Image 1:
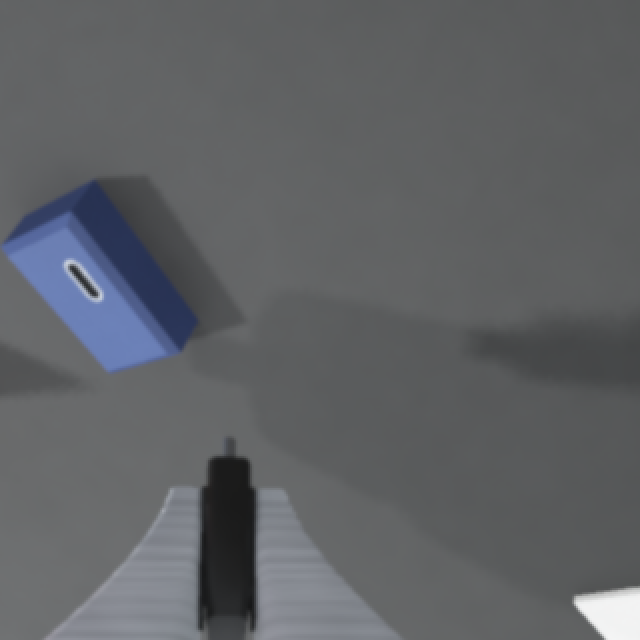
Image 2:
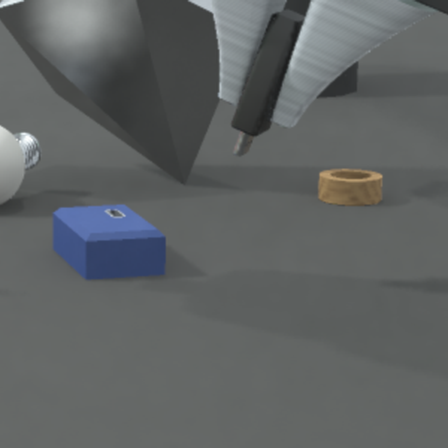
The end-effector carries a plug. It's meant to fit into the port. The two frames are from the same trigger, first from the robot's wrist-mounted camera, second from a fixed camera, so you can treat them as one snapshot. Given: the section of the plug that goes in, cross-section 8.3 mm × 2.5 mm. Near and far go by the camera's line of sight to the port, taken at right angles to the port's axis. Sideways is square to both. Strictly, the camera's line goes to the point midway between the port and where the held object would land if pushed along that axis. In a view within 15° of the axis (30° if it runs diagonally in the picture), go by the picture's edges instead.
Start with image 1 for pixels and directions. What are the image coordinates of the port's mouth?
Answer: [83, 281]
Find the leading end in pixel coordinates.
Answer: [228, 450]
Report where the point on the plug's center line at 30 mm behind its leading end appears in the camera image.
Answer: [227, 590]
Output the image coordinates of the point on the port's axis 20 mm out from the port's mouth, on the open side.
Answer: [37, 350]
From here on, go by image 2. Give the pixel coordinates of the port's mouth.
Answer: [115, 213]
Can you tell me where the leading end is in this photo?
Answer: [240, 153]
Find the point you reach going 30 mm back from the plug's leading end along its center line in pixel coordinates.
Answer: [281, 44]
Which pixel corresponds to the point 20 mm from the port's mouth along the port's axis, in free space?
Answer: [115, 141]
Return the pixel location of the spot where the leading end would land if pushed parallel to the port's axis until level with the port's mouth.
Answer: [238, 233]
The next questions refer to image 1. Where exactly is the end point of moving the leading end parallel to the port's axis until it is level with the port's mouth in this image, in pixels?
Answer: [264, 371]
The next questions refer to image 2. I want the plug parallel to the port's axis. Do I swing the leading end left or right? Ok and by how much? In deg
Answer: Right, 18.7°
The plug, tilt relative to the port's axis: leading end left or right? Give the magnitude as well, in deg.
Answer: Left, 18.7°
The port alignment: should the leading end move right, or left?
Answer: Left
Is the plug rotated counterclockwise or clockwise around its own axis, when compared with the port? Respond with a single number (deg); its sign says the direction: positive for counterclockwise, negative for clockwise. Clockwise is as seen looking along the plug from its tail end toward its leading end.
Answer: -36.2
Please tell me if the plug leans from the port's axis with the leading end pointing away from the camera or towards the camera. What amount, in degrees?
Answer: Away, 5.3°
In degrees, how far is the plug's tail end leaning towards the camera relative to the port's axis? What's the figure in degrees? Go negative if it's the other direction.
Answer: +5.3
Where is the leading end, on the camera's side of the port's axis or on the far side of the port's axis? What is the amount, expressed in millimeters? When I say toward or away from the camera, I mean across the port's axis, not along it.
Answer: Camera's side, 22.0 mm
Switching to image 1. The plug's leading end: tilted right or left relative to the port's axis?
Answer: Left
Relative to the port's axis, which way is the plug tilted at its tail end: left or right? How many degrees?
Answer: Right, 17.4°
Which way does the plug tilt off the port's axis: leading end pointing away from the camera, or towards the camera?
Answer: Away
